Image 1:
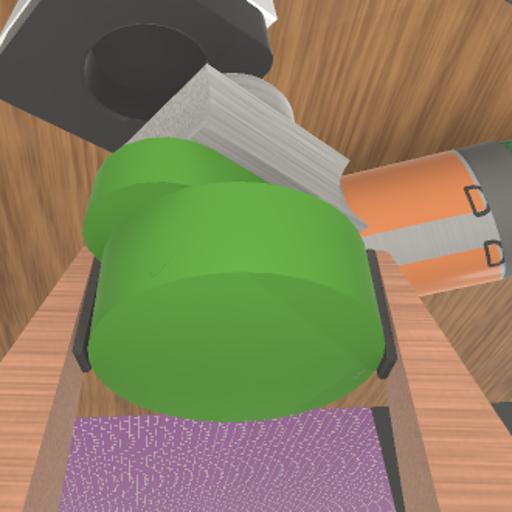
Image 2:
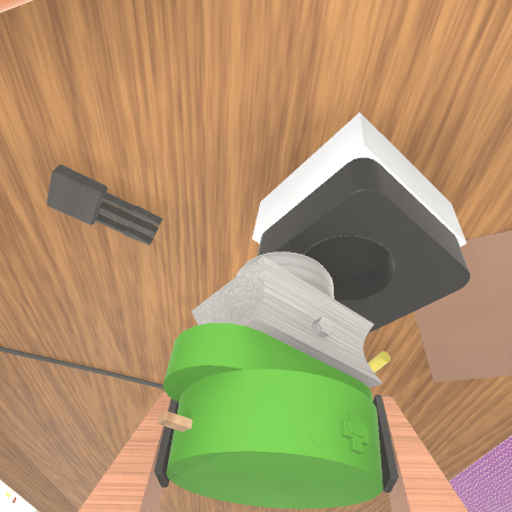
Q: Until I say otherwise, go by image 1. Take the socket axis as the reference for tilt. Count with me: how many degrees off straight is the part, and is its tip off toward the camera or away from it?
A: 3 degrees, away from the camera.
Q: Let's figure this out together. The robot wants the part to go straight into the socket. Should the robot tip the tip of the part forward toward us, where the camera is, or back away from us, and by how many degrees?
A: Forward toward us, 3 degrees.
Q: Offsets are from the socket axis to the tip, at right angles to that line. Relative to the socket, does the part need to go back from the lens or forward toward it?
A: Forward toward the lens, 4 mm.
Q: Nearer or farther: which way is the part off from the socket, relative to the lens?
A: Farther
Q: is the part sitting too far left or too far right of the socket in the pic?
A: too far right
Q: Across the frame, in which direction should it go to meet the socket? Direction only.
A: left
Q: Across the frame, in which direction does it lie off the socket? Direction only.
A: right
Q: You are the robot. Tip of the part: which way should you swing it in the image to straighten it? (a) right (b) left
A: b
